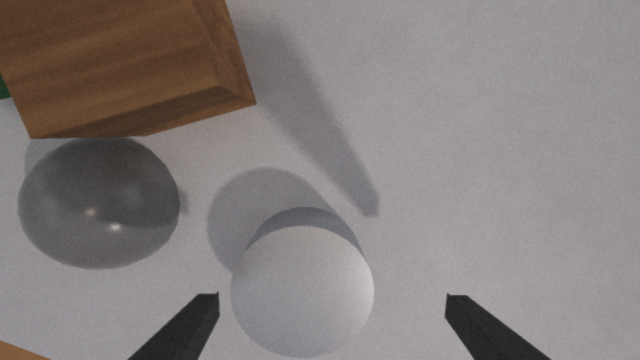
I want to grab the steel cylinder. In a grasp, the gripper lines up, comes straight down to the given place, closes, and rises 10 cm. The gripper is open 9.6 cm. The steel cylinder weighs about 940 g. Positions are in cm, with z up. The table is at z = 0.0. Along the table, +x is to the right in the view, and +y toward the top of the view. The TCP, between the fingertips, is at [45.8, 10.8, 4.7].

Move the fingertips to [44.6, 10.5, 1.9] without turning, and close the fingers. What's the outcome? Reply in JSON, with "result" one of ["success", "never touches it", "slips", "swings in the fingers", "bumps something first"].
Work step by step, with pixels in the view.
Open fingertips: [213, 277] and [397, 278]
Their height above the table: 1.9 cm
Way in: clear.
The fingers overlap it by 1.5 cm from their tips.
Width at the pads: 6.7 cm
Once gripped, the pads press on it head-on.
Weight: about 940 g
Center of mass: [303, 277], 0.0 cm horizontally from the middle of where it's gripped
The pads can hold that.
Answer: {"result": "success"}

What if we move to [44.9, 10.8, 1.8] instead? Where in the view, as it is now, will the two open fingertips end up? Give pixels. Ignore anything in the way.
[219, 272] and [403, 274]
